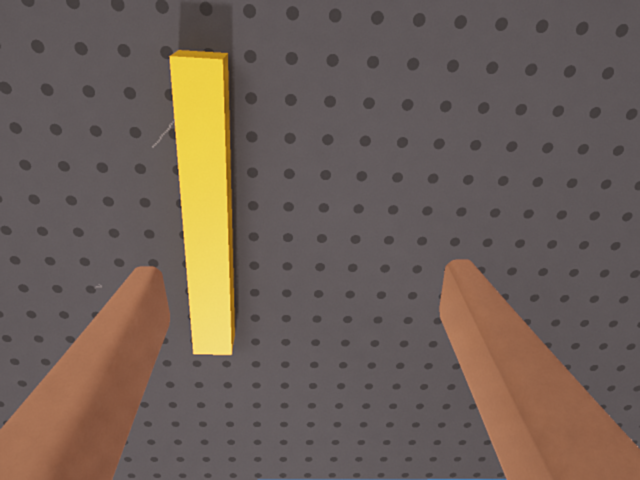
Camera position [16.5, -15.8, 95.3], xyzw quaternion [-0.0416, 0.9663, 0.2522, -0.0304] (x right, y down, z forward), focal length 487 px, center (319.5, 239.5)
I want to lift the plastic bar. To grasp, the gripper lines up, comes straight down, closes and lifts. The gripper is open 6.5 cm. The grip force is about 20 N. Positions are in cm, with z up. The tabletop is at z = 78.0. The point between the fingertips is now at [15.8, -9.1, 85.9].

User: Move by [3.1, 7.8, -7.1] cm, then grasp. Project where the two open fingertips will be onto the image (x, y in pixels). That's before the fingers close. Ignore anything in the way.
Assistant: [142, 342] and [292, 338]

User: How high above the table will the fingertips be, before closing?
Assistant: 0.8 cm

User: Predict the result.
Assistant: It's held firmly, and lifts cleanly.
